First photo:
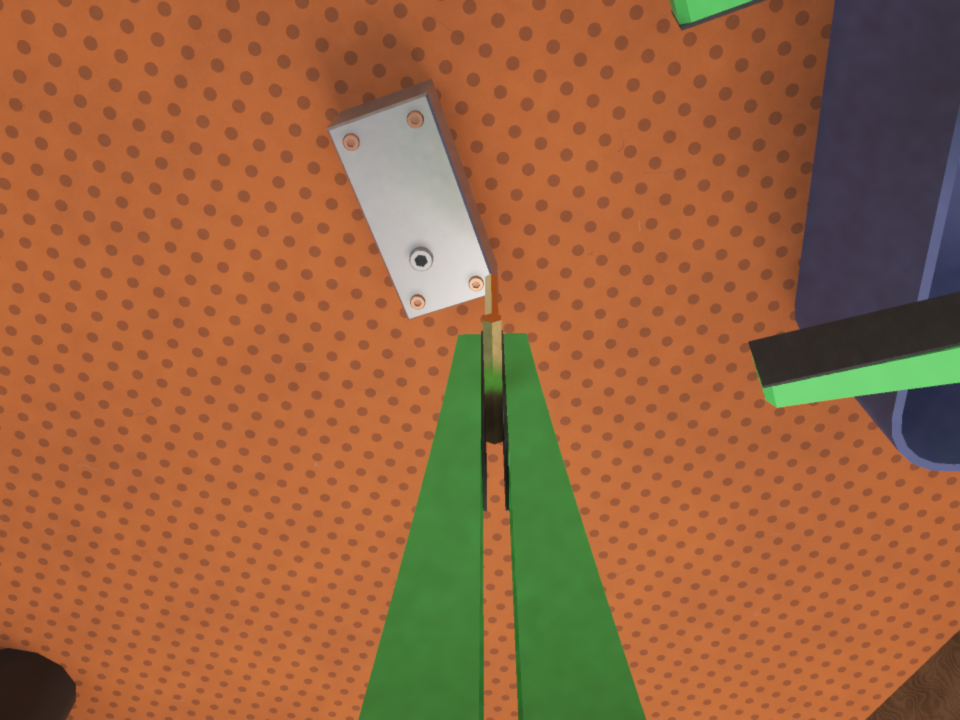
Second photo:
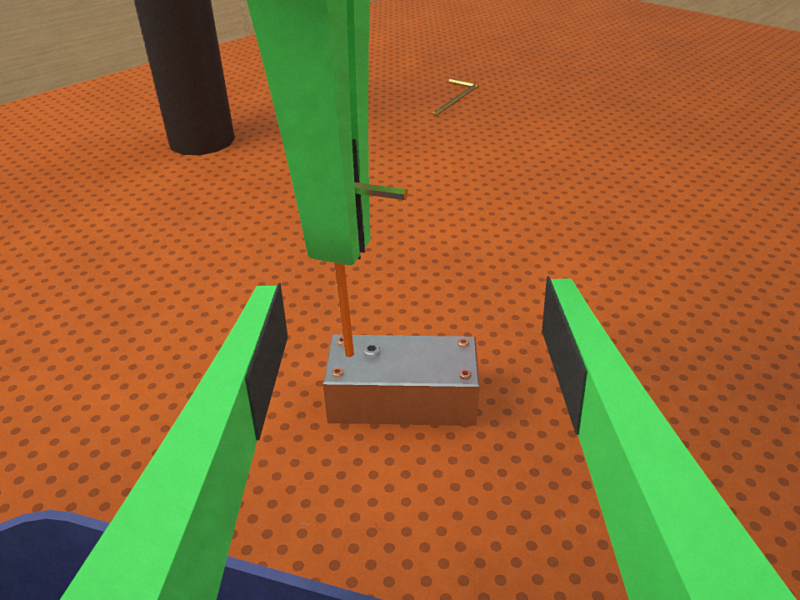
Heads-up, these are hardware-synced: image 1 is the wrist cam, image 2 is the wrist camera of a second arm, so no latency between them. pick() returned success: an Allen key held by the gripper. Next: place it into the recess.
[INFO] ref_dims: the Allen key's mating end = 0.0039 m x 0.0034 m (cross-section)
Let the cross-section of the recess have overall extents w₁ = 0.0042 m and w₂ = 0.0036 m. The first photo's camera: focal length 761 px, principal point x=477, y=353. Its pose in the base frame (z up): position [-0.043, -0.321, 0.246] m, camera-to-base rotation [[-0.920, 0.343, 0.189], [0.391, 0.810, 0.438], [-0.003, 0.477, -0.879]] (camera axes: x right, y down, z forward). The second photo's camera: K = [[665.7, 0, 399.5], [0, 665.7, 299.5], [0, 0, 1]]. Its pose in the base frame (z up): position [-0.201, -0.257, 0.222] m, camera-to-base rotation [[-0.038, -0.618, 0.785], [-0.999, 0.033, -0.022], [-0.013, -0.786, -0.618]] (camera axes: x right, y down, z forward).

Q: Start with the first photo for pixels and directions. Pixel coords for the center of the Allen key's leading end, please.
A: x=490, y=279
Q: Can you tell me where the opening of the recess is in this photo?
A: x=421, y=260
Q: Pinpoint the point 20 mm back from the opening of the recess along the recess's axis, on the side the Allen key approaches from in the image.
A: x=416, y=287
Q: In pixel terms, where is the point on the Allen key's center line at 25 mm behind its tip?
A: x=491, y=320
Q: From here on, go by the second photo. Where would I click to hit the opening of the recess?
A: x=371, y=348
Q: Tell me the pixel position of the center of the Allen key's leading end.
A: x=349, y=354
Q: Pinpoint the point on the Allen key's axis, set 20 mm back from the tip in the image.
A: x=344, y=313
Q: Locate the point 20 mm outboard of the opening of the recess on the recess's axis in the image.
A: x=369, y=311
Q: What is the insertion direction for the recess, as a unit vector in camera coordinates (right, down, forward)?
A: [0.01, 0.79, 0.62]
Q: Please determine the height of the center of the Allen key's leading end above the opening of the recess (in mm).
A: 14.5
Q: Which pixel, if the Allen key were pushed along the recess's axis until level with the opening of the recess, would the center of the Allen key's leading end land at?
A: x=351, y=381
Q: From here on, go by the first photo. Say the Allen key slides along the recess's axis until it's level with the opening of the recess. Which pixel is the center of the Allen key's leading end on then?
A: x=490, y=260
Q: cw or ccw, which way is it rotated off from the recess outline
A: cw
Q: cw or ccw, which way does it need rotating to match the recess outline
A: ccw
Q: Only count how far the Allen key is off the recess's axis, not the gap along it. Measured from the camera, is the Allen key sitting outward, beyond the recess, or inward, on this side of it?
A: Inward
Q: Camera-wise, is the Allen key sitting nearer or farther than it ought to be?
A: nearer
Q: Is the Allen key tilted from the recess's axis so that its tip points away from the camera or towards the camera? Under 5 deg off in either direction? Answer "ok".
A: ok
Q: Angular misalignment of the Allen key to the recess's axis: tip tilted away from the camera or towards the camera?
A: towards
